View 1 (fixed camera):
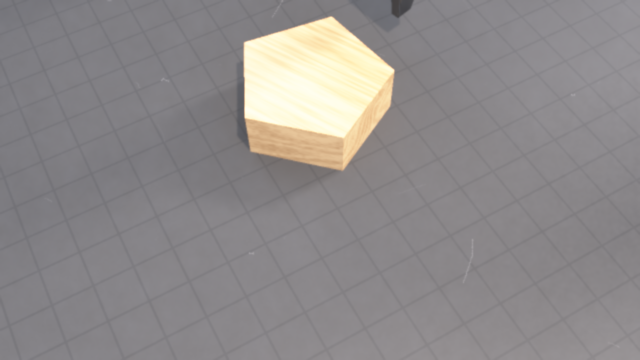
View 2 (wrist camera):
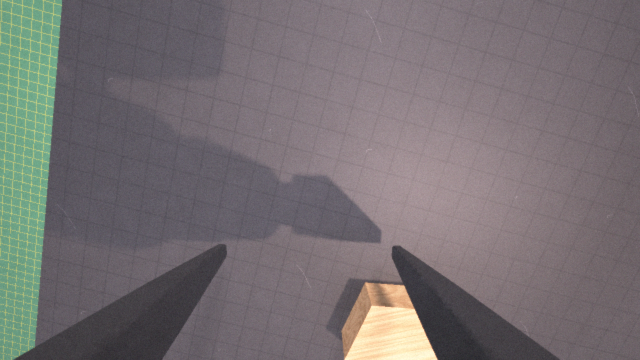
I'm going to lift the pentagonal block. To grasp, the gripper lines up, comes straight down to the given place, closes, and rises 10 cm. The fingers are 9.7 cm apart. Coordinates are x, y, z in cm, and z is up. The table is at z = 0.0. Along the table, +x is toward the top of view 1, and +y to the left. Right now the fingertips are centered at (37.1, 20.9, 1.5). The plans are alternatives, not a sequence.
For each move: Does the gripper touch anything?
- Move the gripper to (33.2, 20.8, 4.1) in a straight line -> No
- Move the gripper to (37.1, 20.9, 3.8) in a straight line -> No
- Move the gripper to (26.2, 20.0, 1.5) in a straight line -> Yes
